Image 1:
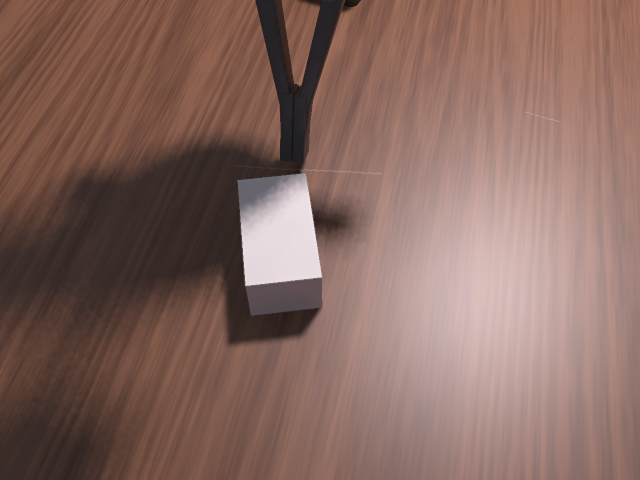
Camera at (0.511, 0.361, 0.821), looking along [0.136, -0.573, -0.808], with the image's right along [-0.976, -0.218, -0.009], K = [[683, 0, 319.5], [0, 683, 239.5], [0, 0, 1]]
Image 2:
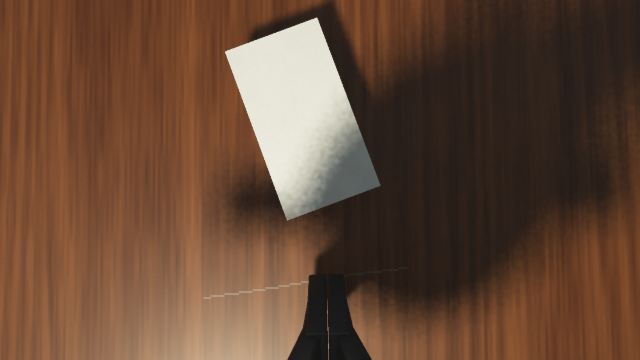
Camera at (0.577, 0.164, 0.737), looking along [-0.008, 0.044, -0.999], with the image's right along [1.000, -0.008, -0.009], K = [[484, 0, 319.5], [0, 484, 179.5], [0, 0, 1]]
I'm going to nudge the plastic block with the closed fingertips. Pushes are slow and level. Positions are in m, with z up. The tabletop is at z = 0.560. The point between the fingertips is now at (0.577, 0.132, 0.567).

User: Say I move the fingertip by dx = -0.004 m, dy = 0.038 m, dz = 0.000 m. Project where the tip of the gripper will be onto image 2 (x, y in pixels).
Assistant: (314, 184)

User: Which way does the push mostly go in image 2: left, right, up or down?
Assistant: up

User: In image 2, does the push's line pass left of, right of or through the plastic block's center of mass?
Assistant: Through it

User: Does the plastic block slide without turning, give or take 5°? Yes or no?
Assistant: Yes
